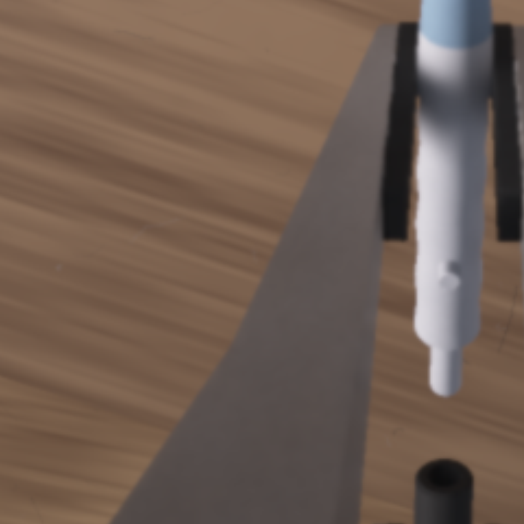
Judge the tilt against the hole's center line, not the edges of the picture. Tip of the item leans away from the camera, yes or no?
Yes
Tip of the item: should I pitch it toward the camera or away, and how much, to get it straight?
Toward, 19°
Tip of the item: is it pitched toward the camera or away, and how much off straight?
Away, 19°
